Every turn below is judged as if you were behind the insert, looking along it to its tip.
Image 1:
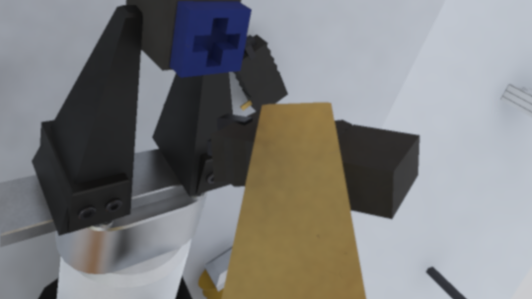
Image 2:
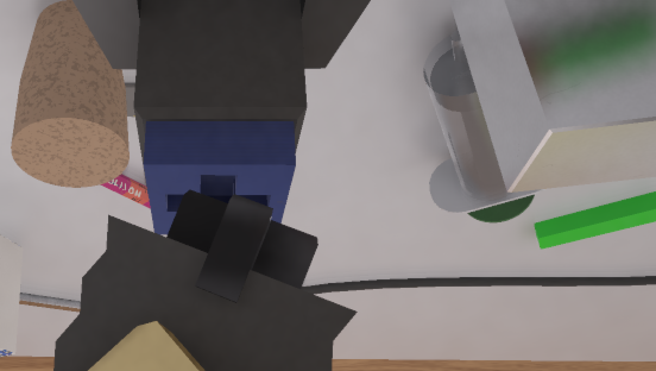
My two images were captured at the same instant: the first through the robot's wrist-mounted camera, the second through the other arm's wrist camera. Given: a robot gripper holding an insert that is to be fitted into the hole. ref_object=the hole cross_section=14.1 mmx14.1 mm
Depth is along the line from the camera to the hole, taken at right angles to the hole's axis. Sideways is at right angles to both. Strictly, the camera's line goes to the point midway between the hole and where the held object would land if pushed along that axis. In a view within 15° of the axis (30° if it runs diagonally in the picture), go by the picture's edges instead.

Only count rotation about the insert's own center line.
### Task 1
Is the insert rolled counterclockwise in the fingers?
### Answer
no
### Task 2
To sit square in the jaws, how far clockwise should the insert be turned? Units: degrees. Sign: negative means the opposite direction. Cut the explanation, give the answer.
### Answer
-20.7
